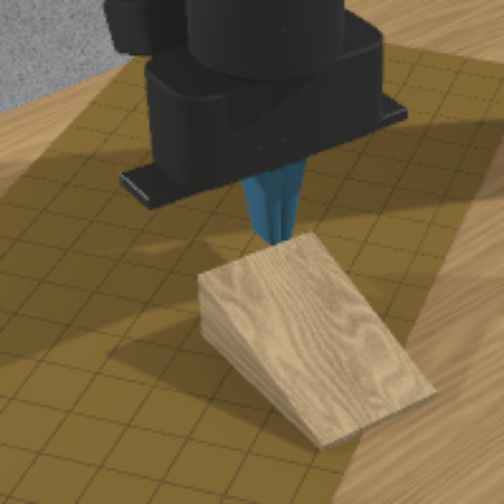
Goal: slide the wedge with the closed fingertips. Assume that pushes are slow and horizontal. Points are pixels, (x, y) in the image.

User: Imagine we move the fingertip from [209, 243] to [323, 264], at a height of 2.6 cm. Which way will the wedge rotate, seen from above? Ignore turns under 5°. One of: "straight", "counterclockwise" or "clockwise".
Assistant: clockwise
